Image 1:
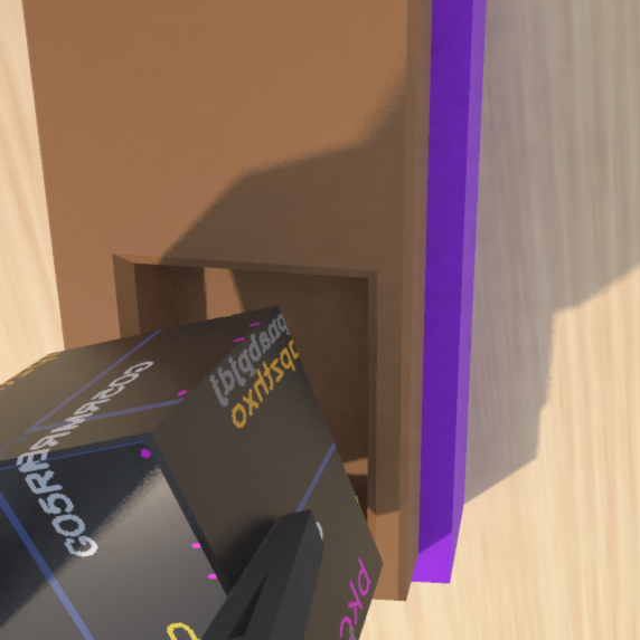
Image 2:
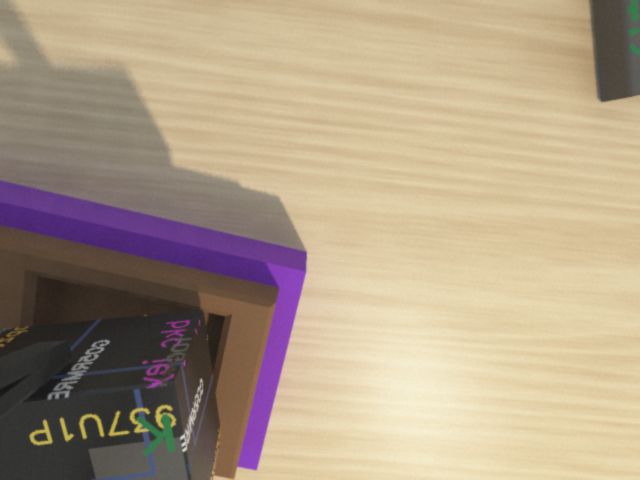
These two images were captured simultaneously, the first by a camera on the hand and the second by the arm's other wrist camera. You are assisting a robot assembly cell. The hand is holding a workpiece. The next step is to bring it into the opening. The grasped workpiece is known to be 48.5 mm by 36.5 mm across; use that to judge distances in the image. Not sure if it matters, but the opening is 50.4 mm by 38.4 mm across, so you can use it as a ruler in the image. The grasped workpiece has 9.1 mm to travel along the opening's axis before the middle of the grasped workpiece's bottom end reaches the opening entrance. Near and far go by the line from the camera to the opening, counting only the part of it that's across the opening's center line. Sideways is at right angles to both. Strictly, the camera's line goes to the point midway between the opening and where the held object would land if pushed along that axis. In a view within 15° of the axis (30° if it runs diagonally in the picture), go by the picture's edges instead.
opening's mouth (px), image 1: (252, 414)
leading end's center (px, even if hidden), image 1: (227, 462)
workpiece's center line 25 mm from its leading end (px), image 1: (121, 602)
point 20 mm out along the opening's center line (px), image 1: (187, 488)
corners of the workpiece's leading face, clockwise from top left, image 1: (56, 354), (277, 307), (380, 559), (186, 590)
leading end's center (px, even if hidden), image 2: (115, 384)
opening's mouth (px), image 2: (119, 363)
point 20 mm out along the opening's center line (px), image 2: (77, 409)
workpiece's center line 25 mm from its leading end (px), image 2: (63, 464)
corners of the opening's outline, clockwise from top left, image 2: (32, 277), (223, 319), (198, 439), (19, 405)
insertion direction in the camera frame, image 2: [-0.03, -0.21, 0.98]
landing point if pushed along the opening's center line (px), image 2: (131, 365)
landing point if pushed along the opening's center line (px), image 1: (253, 431)
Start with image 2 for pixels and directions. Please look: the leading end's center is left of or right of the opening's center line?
right
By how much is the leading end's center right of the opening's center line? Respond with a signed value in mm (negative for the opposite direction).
2.8
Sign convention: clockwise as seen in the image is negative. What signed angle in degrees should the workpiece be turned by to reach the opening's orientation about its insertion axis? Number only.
-17
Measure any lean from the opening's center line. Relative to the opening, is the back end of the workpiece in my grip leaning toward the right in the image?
Yes
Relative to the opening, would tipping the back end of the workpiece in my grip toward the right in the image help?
No
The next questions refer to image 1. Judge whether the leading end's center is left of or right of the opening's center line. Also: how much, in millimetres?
right, 2.0 mm
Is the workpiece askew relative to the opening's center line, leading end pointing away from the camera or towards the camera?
towards
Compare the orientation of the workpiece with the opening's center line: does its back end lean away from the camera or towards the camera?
away
